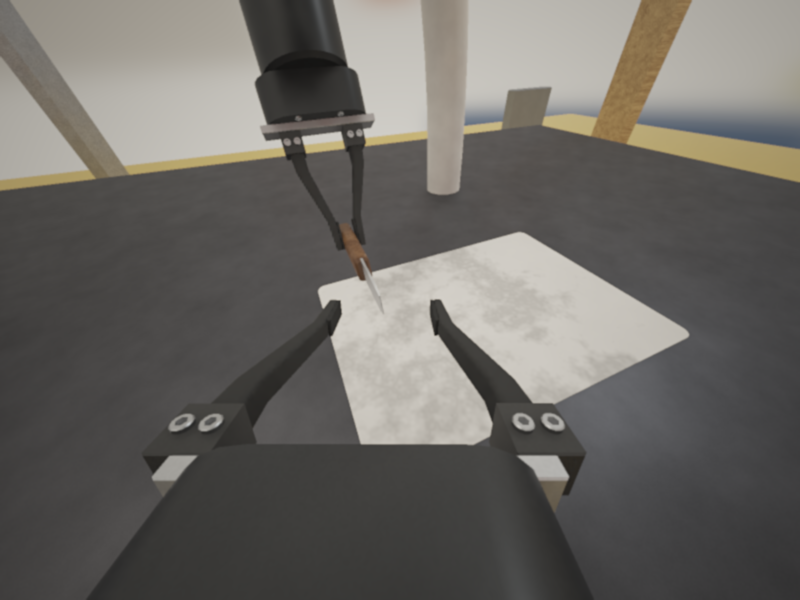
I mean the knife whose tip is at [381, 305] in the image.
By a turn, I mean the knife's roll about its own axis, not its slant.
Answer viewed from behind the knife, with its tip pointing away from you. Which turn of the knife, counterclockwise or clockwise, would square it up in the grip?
counterclockwise
